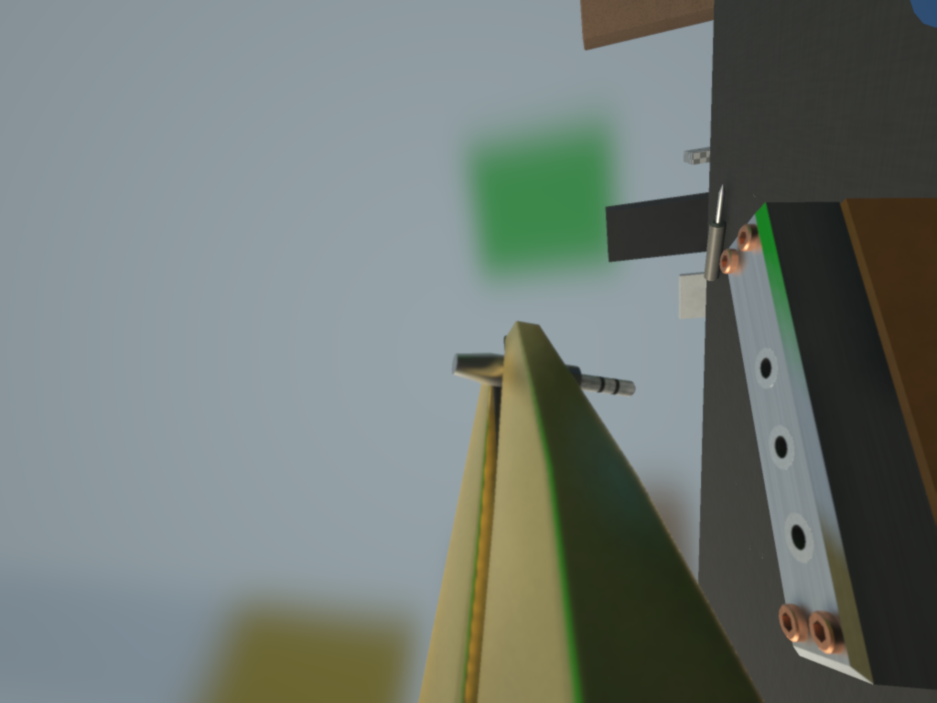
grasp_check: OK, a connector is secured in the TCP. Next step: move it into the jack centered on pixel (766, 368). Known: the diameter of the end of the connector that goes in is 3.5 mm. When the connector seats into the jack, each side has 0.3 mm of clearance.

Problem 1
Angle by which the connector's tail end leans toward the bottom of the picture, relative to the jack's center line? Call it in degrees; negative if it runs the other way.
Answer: -6

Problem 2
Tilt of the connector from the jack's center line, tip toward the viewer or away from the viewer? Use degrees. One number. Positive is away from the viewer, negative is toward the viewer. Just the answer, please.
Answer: 20

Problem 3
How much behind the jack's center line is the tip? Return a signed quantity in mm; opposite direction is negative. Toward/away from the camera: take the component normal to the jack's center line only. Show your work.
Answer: Tip at [632, 389], jack at [766, 368]
Gap along the axis ≈ 23.2 mm
Pushed straight in, it lands at [743, 392]
Its miss has a component of 22.3 px away from the viewer
Scale that way ≈ 2.53 px/mm
Offset = 22.3 / 2.53 = 8.8 mm
Answer: 8.8

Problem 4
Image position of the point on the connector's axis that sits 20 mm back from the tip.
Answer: [548, 377]

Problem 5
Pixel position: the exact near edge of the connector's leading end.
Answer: [635, 389]

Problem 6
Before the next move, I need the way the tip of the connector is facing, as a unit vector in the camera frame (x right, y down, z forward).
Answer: [0.96, 0.14, 0.24]

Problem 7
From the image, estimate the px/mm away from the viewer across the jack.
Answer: 2.8

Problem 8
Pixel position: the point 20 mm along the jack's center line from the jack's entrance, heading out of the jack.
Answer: [660, 365]

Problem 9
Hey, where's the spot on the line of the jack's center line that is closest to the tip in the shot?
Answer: [643, 365]

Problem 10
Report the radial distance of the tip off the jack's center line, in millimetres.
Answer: 10.2
